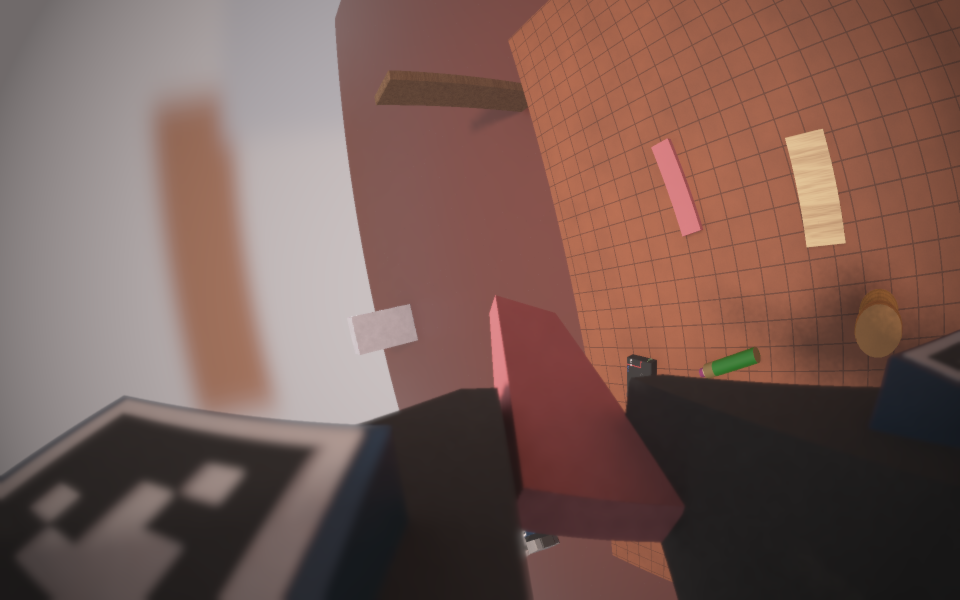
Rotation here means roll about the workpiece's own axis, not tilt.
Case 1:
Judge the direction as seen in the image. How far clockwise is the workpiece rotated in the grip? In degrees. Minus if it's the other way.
19
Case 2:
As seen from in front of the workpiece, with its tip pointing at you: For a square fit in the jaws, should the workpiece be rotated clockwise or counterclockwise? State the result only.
clockwise
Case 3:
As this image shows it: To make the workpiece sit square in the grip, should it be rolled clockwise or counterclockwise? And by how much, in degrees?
19° counterclockwise
